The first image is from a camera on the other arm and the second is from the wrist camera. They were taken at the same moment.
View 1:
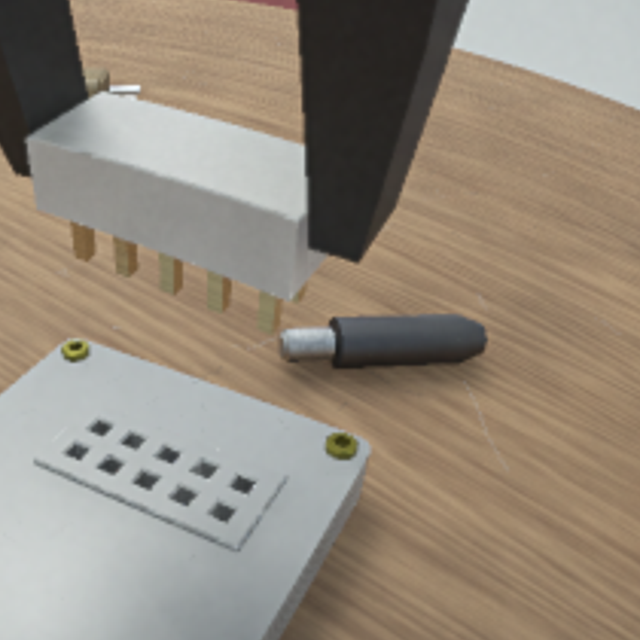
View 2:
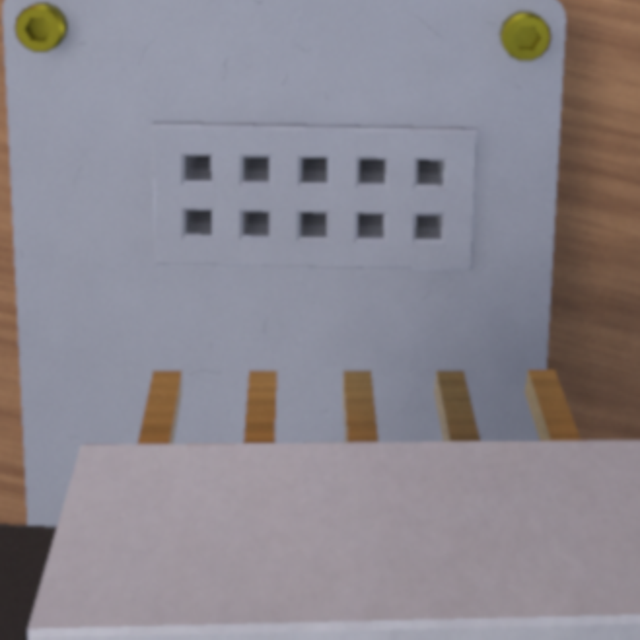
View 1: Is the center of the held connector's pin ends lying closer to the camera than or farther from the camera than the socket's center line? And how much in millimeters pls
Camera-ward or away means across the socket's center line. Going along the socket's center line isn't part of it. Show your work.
View 1: leading end at (186, 273), socket at (157, 466)
View 2: leading end at (354, 418), socket at (313, 199)
Let g be the gap along the axis, d the offset away from view 1's camera, and s the offset to the right in view 1
s ≈ 5.2 mm
In view 1 it looks 28.6 mm out along the axis: 0.72 g + 0.69 d - 0.02 s = 28.6
In view 2 it looks 17.7 mm out along the axis: 0.44 g - 0.71 d - 0.55 s = 17.7
Solving: g = 42.4 mm, d = -2.7 mm
=> 2.7 mm closer
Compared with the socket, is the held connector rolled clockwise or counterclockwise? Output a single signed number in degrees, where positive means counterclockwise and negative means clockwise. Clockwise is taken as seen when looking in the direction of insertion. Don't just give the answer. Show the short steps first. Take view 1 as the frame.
Across its leading end, its midline runs from (95, 240) to (289, 314)
Matched to the socket, that would run from (93, 242) to (290, 311)
So it's rolled about 2° clockwise
=> -2
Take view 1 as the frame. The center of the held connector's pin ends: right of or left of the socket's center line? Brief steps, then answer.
Leading end at (186, 273), socket at (157, 466)
Gap along the axis ≈ 42.3 mm
Pushed straight in, it lands at (185, 475)
Its miss has a component of 27.7 px right
Scale that way ≈ 5.34 px/mm
Offset = 27.7 / 5.34 = 5.2 mm
=> Right
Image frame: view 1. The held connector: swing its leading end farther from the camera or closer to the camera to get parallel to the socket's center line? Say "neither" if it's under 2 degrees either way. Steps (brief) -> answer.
Leading end at (186, 273)
20 mm back along its center line: (186, 158)
If it were straight, that would be at (188, 148)
The difference has a component of 7.9 px closer to the camera
At about 2.45 px/mm, that's 7.9 / 2.45 = 3.2 mm
Its tail end leans asin(3.2 / 20) = 9° that way, so its leading end points farther from the camera
=> Closer
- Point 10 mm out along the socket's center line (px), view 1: (156, 426)
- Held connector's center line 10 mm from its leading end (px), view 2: (362, 530)
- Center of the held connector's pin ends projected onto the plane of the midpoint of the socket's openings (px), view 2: (355, 196)
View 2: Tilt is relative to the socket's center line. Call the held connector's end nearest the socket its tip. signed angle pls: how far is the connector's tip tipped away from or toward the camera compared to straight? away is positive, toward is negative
-8°
